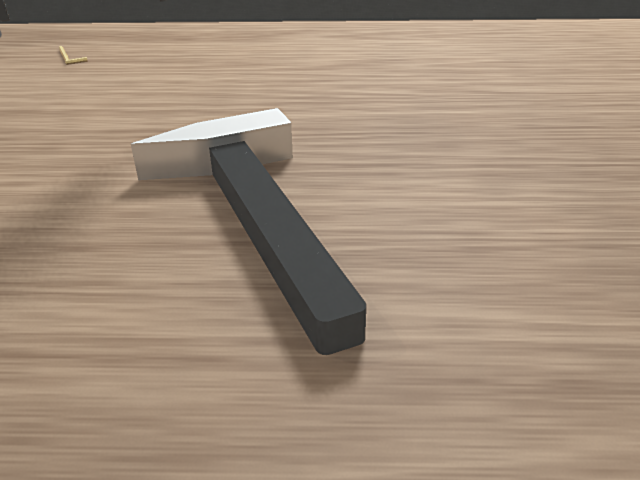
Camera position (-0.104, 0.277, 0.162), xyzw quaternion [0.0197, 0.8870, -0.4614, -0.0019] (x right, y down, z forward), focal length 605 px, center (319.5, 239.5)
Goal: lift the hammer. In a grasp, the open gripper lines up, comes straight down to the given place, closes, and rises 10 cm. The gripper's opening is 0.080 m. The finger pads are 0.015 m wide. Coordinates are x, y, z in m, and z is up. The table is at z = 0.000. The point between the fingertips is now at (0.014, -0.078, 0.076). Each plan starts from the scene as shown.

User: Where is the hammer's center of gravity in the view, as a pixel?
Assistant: (231, 151)

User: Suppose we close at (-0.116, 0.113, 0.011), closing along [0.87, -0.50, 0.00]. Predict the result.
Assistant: It slips out as the fingers close.

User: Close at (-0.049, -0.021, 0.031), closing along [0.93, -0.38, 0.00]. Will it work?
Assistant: No
